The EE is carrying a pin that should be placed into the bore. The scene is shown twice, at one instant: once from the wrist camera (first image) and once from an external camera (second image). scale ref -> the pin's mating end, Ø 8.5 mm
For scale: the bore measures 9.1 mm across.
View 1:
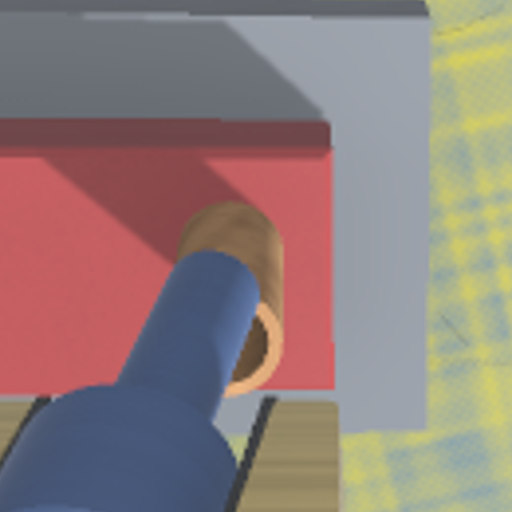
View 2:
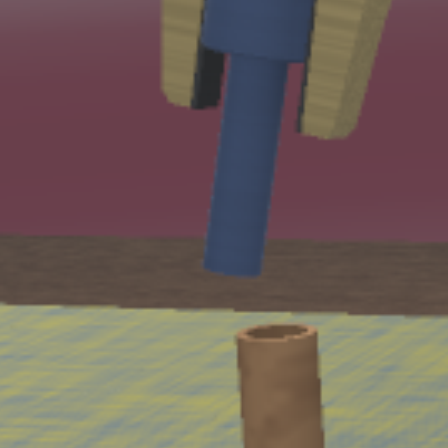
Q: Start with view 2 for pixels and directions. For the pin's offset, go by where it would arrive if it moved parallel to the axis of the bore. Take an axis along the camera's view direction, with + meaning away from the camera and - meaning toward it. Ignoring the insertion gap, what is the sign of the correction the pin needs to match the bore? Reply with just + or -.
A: +
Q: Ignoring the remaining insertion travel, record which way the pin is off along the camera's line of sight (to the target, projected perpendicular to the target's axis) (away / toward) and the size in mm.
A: Toward, 7.5 mm
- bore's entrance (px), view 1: (222, 342)
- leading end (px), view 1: (213, 292)
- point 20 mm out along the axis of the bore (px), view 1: (214, 426)
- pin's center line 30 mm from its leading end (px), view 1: (136, 465)
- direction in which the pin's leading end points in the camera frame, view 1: [0.00, -0.47, 0.88]
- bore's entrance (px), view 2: (276, 331)
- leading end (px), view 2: (231, 269)
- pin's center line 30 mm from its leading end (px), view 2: (258, 65)
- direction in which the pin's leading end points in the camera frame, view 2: [-0.13, 0.99, 0.09]
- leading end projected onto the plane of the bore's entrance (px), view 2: (236, 345)
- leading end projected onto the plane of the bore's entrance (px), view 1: (217, 253)
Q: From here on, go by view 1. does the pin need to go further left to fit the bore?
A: no
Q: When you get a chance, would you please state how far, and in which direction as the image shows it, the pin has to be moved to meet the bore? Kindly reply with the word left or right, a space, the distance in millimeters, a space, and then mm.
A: right 1.3 mm
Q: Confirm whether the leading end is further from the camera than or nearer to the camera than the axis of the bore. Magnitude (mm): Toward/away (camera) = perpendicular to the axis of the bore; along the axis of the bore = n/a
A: nearer, 9.4 mm
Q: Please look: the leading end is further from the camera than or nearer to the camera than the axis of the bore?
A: nearer
